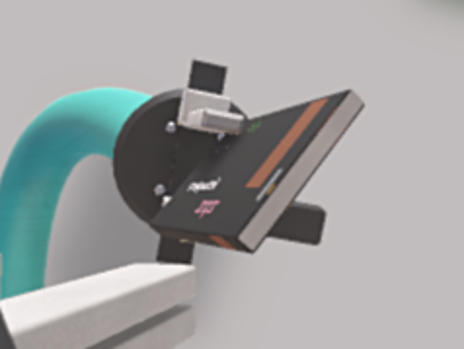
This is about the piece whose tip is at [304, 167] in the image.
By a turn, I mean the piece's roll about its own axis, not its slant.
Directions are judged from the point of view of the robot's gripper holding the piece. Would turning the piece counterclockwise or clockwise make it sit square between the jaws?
Clockwise
